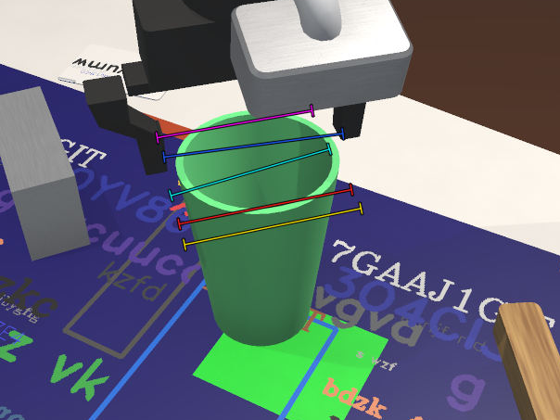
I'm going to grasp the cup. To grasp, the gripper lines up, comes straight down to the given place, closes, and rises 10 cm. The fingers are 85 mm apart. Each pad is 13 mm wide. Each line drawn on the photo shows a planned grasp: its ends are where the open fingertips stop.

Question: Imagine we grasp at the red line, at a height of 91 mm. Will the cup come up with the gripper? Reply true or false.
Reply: true
